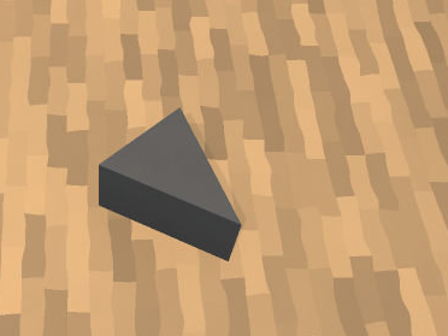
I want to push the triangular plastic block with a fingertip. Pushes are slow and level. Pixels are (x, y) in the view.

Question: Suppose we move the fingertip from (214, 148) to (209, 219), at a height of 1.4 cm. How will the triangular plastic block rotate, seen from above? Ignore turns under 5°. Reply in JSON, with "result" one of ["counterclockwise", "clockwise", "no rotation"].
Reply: {"result": "clockwise"}
